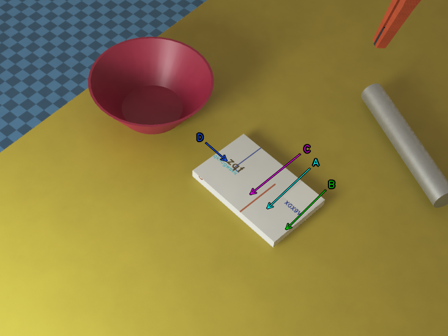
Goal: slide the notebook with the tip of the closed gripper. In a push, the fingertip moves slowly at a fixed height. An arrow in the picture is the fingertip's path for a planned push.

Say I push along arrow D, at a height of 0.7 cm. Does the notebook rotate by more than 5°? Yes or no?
No
